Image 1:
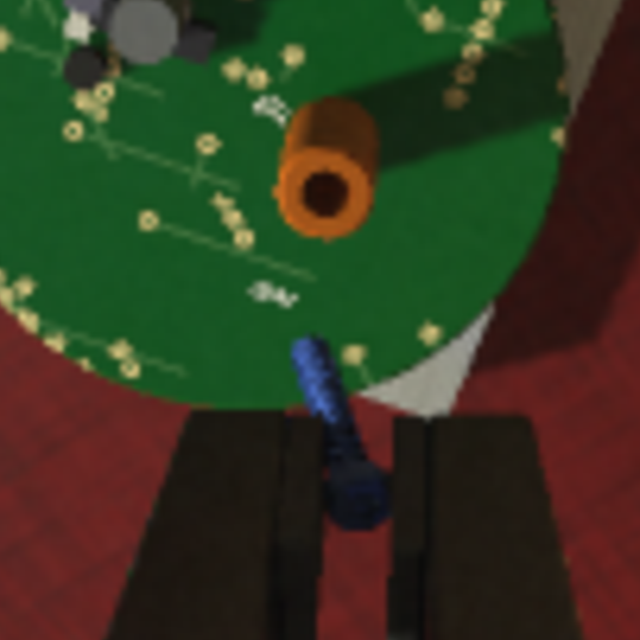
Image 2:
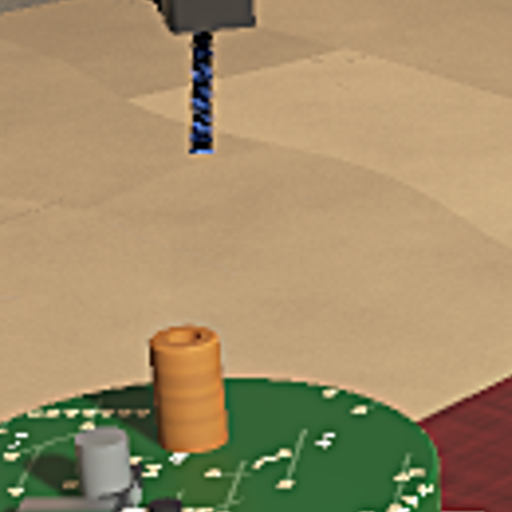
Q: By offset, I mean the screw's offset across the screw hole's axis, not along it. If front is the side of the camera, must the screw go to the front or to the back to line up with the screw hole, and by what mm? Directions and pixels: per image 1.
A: To the front, 3.9 mm.
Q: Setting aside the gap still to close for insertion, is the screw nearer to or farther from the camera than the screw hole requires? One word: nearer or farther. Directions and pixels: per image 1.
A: farther
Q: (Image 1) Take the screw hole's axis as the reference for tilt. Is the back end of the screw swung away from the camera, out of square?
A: Yes
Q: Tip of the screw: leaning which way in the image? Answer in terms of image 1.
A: Left
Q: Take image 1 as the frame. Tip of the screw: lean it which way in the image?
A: Right
